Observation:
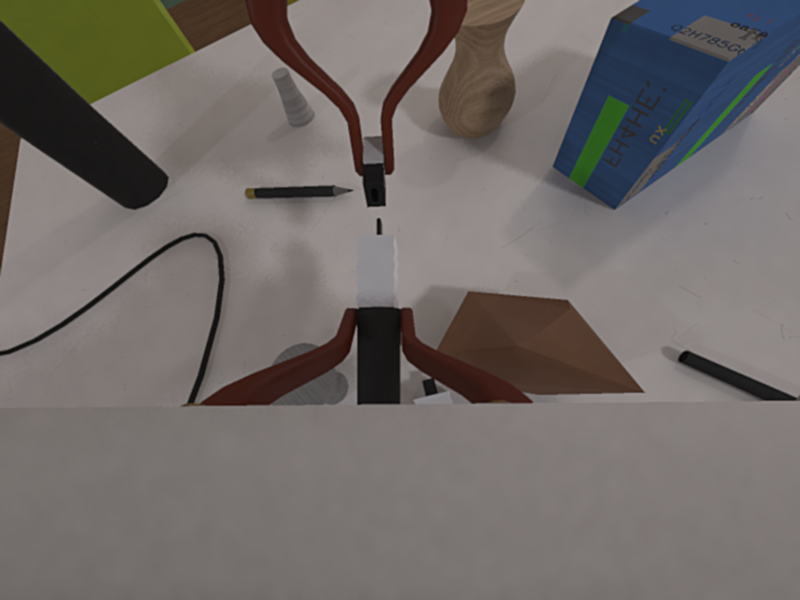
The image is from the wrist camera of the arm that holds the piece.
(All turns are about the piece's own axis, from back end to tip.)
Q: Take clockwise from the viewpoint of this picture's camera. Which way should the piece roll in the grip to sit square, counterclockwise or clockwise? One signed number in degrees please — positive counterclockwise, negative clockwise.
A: -4
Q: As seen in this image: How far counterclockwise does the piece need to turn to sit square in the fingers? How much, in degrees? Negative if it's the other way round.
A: -4
